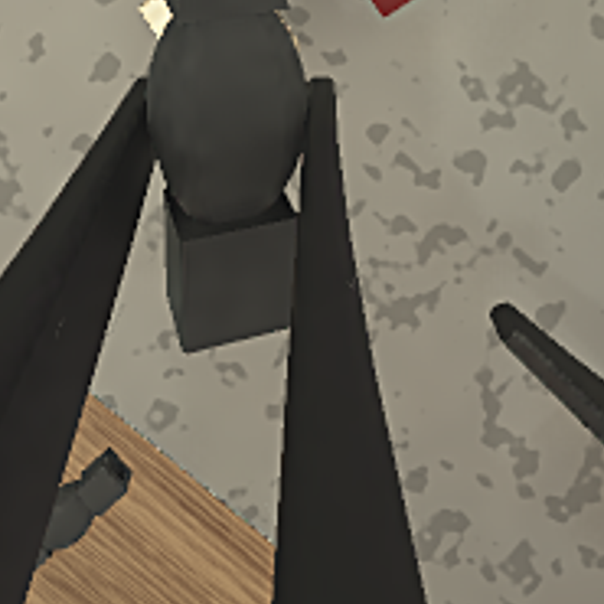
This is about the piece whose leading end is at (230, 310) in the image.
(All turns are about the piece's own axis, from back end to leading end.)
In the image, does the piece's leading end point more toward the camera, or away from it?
Away
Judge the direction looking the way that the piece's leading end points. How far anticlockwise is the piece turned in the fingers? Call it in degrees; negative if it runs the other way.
20
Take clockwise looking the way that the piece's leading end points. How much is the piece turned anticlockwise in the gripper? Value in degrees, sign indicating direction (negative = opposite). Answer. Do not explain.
20
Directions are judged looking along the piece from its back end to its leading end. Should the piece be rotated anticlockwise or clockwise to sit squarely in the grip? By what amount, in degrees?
Clockwise, 20°
